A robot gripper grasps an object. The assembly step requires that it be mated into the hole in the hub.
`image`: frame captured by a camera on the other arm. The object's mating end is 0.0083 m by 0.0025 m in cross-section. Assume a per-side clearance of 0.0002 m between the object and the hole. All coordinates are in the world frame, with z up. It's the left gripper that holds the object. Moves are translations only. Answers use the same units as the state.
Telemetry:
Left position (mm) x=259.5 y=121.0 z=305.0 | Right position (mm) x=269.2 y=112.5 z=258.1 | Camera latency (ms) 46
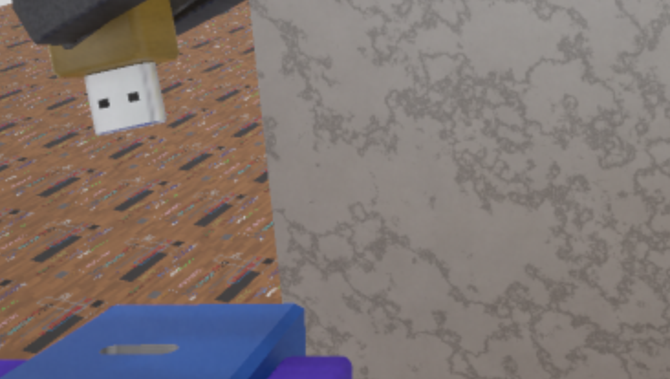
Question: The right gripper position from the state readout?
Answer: x=269.2 y=112.5 z=258.1

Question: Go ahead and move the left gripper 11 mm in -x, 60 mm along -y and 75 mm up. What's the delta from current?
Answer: x=-11.0 y=-60.0 z=75.0
